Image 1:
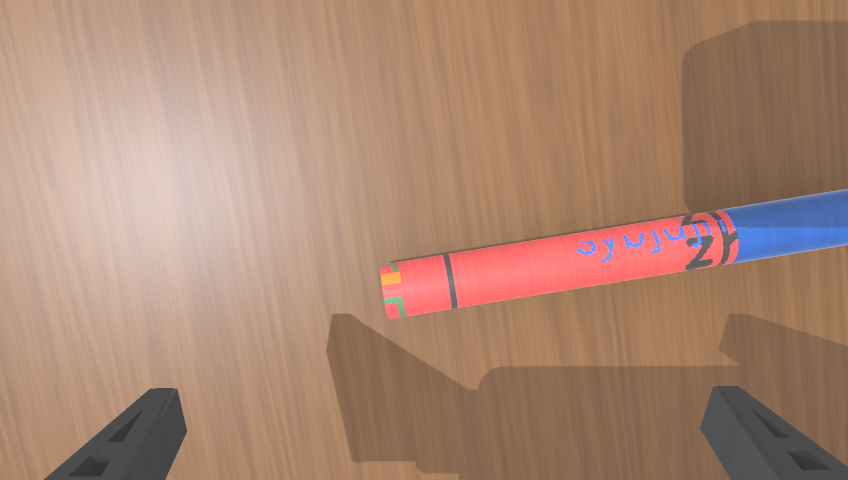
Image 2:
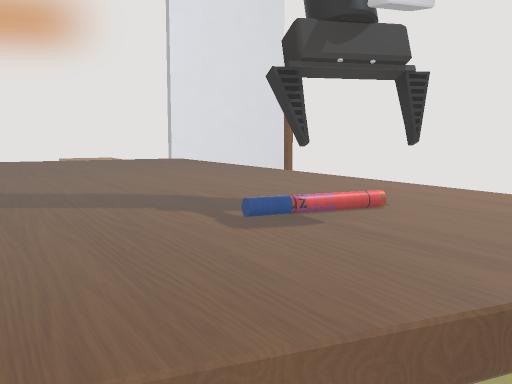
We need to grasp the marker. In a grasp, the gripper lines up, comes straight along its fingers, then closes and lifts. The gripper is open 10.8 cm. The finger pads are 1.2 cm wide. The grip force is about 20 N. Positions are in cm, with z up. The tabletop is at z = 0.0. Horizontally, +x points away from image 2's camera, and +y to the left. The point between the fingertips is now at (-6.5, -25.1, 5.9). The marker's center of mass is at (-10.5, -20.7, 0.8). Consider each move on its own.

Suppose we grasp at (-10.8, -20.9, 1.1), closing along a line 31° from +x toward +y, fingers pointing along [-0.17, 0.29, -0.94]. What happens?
It's held firmly, and lifts cleanly.

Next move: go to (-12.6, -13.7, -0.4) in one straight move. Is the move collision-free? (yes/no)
no

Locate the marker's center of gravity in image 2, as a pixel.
(317, 202)

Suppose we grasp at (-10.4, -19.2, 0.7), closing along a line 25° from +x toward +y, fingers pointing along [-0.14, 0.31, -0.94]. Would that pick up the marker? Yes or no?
Yes

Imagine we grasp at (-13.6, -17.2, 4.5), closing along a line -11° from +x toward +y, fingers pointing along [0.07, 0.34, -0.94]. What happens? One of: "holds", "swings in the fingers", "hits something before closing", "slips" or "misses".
misses
